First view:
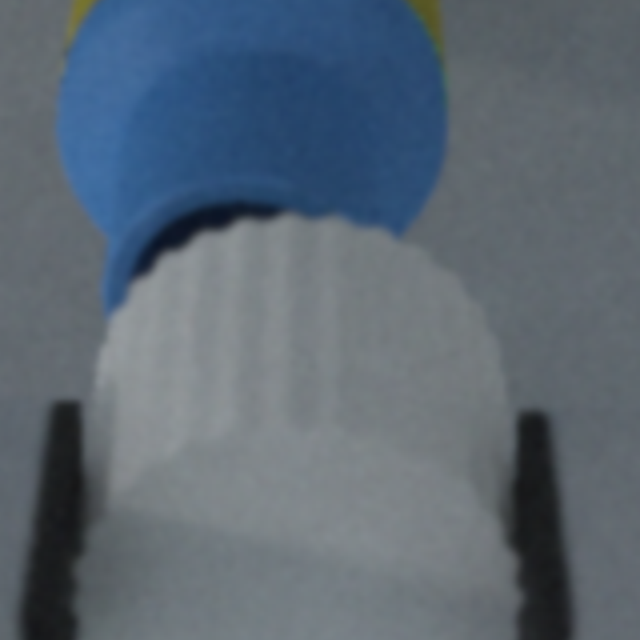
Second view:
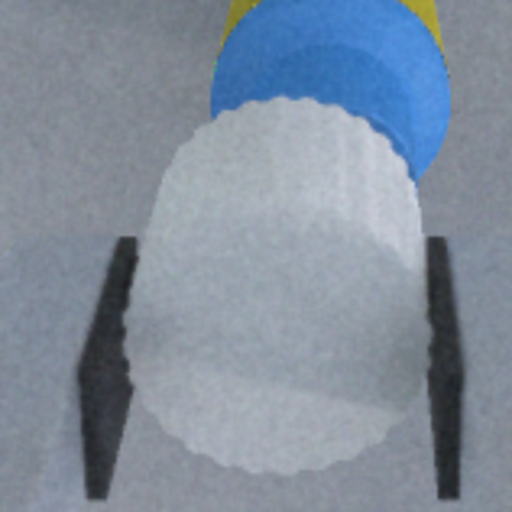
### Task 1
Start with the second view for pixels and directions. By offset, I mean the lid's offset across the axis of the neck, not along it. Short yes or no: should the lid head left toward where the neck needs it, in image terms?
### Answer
No
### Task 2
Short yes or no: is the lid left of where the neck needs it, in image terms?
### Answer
Yes
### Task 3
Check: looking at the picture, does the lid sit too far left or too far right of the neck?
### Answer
Too far left
